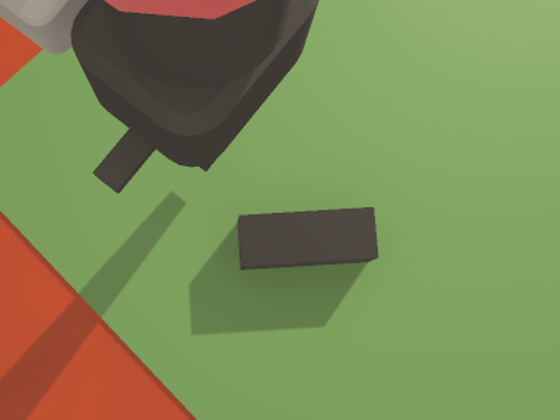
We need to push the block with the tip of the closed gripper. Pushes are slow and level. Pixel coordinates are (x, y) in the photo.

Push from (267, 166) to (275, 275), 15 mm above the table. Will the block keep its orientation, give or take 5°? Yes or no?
No

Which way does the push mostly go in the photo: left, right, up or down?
down
